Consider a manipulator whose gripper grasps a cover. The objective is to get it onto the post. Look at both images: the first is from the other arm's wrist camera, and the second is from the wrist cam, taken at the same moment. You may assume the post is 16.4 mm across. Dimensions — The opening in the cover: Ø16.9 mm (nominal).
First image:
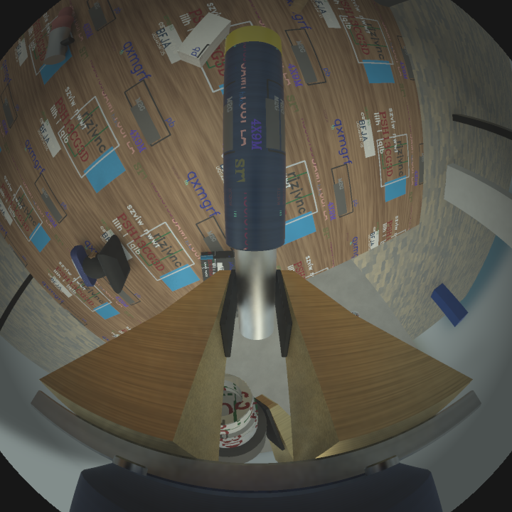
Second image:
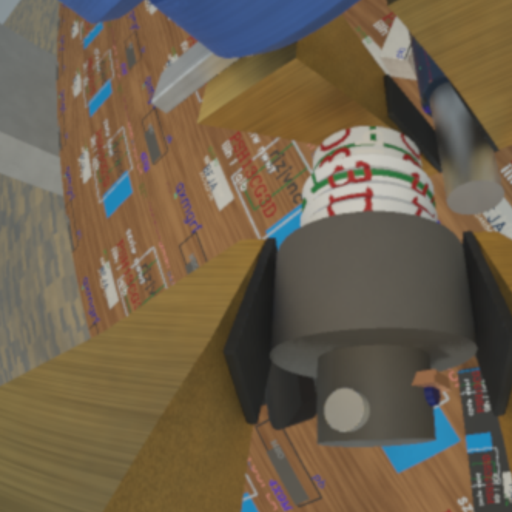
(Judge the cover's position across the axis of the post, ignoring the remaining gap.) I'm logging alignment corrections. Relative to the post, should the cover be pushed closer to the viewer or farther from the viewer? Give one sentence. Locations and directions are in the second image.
It should be pushed farther from the viewer.
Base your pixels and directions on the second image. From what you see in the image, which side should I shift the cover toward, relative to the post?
The right
